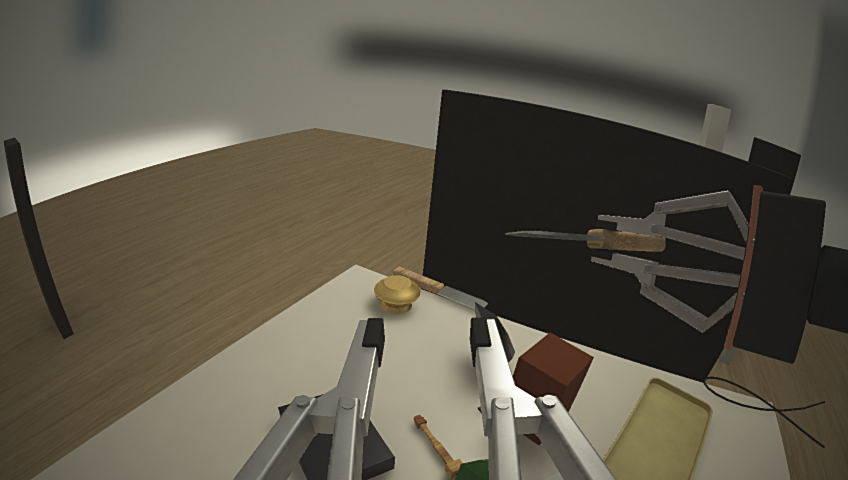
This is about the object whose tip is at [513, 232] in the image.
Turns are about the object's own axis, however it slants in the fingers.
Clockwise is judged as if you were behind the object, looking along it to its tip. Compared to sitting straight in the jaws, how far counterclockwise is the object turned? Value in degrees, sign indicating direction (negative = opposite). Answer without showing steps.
-10.6

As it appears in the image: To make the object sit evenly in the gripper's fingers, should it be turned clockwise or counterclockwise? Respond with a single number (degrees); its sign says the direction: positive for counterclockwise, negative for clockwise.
-10.6

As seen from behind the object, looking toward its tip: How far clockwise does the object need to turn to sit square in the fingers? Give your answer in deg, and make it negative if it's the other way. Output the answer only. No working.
-10.6

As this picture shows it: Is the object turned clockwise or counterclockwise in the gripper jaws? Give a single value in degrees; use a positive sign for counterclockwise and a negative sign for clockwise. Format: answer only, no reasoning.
10.6
